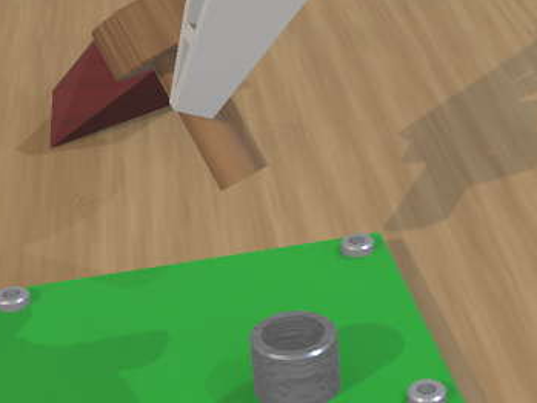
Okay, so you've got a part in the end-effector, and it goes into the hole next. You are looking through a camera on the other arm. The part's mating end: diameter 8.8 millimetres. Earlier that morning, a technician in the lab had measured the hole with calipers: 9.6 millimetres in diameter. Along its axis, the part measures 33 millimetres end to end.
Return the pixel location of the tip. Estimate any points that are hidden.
(244, 177)

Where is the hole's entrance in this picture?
(293, 332)

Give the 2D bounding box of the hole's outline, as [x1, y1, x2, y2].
[261, 315, 324, 350]

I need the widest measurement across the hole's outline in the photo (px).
64 px

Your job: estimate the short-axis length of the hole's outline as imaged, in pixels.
34 px

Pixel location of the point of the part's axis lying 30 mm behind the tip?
(155, 15)

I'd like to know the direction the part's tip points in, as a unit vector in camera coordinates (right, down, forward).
[0.48, 0.88, 0.05]

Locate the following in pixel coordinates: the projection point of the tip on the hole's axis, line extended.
(287, 262)

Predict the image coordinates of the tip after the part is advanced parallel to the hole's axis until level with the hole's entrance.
(250, 243)

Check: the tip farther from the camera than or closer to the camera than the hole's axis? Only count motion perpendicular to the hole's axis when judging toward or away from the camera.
farther

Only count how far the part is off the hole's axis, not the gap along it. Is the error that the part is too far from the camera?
Yes

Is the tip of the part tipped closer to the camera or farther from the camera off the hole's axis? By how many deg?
closer, 25°

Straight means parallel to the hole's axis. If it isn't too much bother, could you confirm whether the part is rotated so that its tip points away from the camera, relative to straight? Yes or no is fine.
No

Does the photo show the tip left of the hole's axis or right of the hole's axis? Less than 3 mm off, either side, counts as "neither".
left

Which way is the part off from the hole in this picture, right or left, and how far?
Left, 5.4 mm

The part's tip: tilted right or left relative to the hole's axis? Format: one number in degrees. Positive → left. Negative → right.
-24

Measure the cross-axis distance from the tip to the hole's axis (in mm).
29.3 mm
